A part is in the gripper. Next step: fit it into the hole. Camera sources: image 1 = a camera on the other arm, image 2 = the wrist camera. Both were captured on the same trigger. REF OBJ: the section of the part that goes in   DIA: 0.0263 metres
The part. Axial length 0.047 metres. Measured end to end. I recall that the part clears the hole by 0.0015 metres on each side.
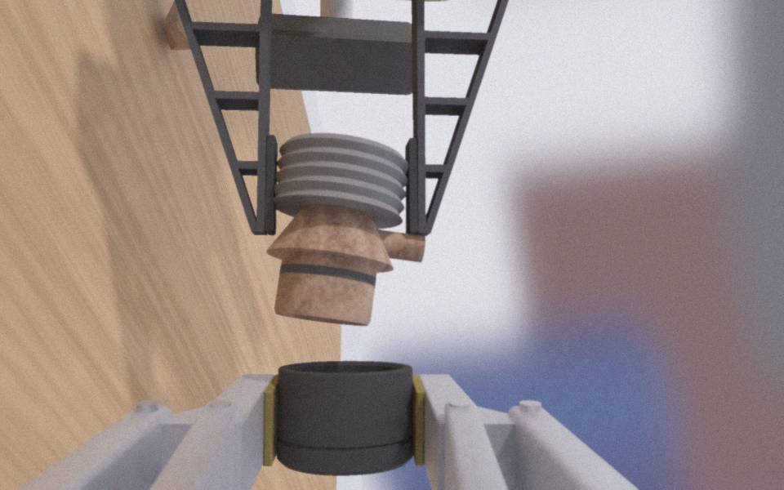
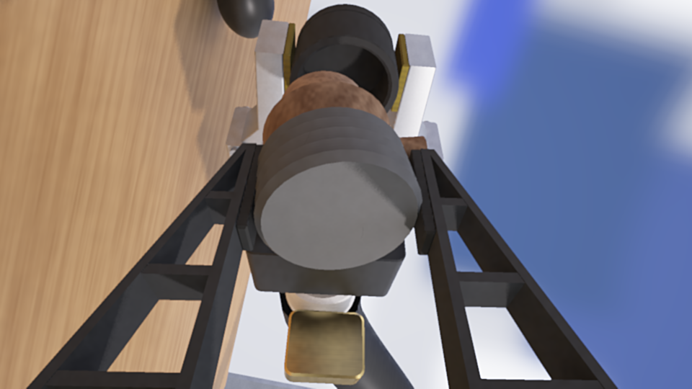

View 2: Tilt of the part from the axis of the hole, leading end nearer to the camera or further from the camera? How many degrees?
4.6° further
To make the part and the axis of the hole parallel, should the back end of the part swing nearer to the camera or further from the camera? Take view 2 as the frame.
Further
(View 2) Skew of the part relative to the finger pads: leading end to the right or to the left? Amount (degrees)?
7.6° left
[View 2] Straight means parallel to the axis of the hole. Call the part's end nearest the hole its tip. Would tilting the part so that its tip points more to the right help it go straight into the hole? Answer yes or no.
yes
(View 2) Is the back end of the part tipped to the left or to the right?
right
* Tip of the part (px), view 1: (322, 319)
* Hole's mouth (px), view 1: (345, 366)
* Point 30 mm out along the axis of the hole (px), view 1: (346, 255)
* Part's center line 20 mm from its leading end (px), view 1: (332, 247)
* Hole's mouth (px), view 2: (344, 88)
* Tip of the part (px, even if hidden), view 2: (322, 109)
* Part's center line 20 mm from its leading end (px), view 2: (329, 149)
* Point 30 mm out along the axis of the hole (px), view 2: (343, 148)
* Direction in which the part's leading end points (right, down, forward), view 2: [-0.13, -0.69, 0.72]
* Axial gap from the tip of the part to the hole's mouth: 12.4 mm
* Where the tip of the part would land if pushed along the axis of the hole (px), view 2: (324, 87)
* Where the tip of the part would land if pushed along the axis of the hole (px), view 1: (321, 366)
